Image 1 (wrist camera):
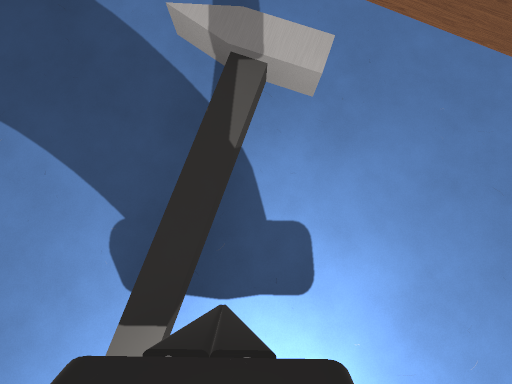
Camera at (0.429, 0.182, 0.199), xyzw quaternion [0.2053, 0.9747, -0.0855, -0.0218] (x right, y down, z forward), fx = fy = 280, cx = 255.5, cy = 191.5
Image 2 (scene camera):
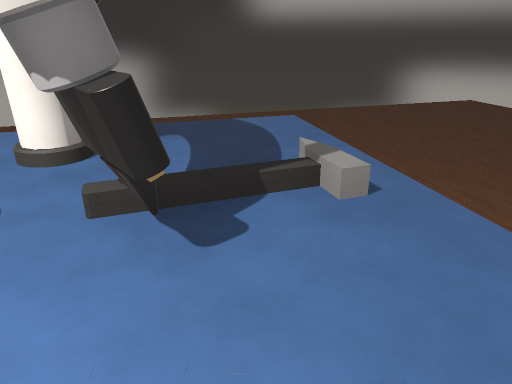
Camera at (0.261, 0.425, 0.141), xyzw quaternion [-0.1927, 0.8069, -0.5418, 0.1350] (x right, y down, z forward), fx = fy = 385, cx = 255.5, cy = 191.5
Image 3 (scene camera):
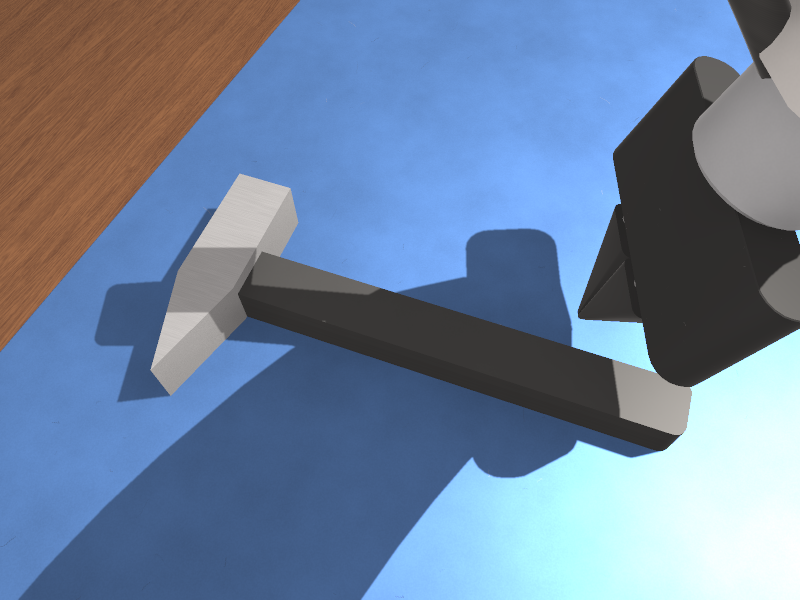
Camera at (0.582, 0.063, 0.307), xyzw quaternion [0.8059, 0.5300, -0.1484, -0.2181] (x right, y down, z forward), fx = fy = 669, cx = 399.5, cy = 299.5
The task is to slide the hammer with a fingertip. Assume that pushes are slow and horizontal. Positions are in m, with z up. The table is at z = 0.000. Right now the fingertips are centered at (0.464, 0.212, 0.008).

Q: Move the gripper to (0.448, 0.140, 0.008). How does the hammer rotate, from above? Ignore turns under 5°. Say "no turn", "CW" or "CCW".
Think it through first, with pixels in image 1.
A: The push goes from (223, 307) to (203, 196).
In image 1, it goes mostly up.
The center of mass is at (254, 64). Projected to the push's height, it's at (254, 69).
The push's line passes left of the center of mass.
Pushing up, left of the center of mass, turns it clockwise.
Answer: CW

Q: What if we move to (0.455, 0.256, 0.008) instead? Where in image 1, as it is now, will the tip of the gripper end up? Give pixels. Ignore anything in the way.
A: (263, 368)

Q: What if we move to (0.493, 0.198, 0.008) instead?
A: (171, 305)
